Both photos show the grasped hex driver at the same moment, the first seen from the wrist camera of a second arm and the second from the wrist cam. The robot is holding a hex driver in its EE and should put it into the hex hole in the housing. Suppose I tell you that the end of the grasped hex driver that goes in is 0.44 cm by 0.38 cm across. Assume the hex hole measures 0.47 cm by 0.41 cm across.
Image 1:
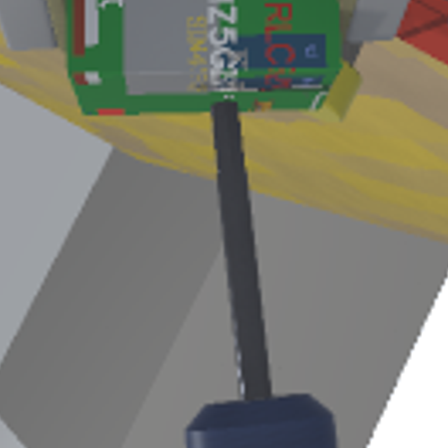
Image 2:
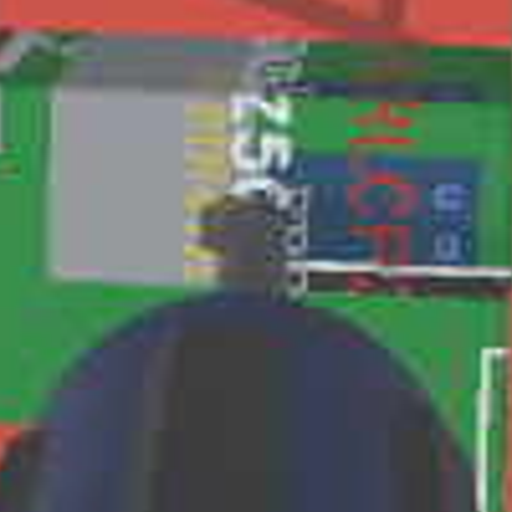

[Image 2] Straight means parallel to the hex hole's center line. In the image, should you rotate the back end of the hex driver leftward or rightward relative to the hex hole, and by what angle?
Leftward, 4°

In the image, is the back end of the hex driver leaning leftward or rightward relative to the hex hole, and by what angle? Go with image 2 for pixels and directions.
Rightward, 4°

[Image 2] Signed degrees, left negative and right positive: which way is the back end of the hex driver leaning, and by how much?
+4°

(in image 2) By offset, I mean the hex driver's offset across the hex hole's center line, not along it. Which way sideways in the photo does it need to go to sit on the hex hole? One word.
left

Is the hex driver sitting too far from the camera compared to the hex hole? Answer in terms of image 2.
No

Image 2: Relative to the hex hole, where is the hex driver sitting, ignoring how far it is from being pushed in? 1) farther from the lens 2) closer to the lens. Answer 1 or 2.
2
